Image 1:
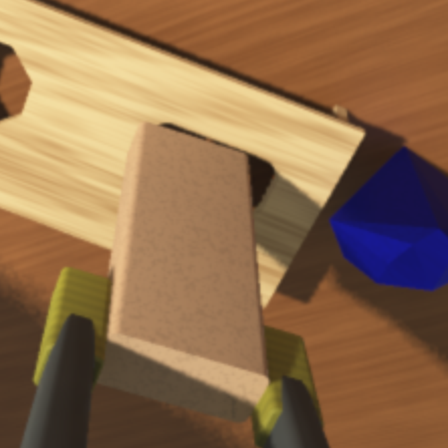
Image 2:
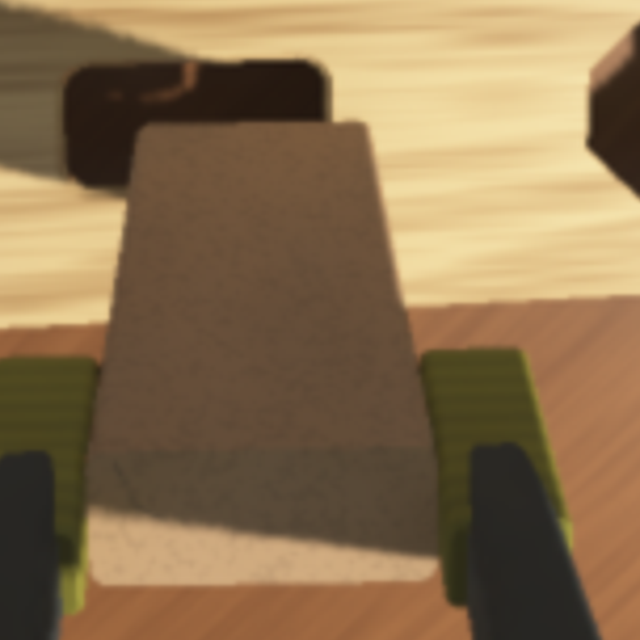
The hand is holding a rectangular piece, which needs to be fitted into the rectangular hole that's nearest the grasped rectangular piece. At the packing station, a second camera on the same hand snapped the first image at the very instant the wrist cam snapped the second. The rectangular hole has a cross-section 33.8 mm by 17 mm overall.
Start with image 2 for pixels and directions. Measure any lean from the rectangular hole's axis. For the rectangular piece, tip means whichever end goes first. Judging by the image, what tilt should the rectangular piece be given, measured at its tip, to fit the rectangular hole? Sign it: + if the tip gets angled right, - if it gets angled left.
-5°

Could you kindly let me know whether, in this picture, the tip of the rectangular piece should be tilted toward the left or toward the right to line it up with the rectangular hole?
The tip should be tilted toward the left.

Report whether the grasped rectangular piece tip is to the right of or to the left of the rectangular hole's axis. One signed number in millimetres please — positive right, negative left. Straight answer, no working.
6

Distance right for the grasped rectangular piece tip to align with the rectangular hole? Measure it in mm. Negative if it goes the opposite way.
-6

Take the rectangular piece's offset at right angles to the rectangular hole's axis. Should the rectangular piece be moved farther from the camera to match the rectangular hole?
No

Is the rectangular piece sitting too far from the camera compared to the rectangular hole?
Yes
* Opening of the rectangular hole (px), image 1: [208, 170]
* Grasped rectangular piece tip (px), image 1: [187, 157]
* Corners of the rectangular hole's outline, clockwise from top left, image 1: [160, 121], [280, 168], [254, 216], [138, 171]
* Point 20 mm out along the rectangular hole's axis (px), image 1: [201, 213]
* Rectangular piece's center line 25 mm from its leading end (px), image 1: [185, 217]
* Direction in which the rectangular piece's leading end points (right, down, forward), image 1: [0.04, -0.45, 0.89]
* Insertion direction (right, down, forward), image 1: [0.13, -0.42, 0.90]
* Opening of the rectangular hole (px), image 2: [195, 127]
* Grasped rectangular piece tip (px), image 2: [254, 170]
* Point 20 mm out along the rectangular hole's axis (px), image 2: [207, 192]
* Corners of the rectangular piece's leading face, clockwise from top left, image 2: [136, 125], [371, 120], [371, 215], [139, 219]
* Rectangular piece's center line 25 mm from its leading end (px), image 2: [256, 261]
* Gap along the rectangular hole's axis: 5 mm
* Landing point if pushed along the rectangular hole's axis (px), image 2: [250, 155]
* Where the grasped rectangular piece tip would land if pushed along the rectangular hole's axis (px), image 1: [189, 147]

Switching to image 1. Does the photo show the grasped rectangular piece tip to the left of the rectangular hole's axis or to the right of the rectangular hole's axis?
Left

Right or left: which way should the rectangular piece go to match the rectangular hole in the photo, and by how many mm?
Right, 6 mm
